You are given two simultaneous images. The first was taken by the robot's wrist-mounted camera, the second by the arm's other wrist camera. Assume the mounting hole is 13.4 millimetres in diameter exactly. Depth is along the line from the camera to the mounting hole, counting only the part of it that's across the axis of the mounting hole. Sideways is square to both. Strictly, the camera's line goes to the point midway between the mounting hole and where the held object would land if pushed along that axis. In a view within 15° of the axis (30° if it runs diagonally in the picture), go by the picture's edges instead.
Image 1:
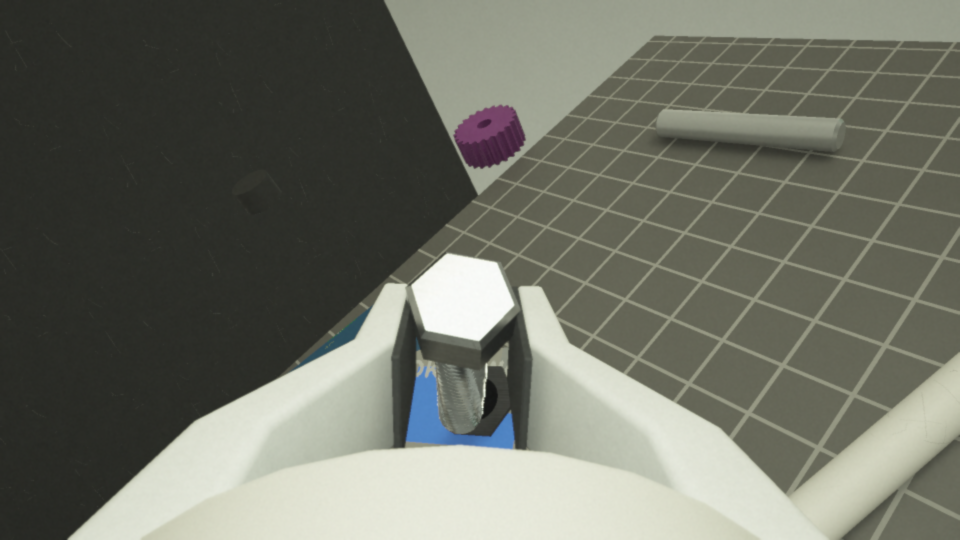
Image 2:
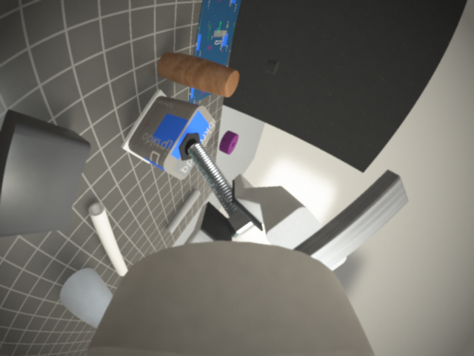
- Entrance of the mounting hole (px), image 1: [477, 398]
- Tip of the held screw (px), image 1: [460, 413]
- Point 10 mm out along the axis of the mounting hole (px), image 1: [462, 386]
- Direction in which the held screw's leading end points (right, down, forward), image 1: [-0.03, 0.54, 0.84]
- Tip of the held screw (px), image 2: [195, 148]
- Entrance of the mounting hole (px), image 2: [190, 146]
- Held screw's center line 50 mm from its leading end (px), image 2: [234, 207]
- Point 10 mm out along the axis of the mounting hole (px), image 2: [200, 151]
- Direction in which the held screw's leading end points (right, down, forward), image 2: [-0.55, -0.76, 0.34]
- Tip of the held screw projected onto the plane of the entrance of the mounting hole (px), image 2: [184, 144]
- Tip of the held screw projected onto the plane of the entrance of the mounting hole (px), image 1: [476, 426]
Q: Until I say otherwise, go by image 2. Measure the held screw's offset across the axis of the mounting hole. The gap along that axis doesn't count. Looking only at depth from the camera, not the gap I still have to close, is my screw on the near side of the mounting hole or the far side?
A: It's on the near side.
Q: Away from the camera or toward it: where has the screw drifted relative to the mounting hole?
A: Toward it
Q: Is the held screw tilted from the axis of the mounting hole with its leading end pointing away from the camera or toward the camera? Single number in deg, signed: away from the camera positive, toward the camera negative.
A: 3
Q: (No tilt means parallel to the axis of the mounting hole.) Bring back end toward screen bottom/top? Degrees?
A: Toward screen top, 27°
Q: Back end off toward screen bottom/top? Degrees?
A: Toward screen bottom, 27°
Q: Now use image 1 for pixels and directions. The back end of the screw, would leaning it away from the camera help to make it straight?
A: Yes
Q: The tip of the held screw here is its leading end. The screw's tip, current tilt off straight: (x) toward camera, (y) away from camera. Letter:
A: y
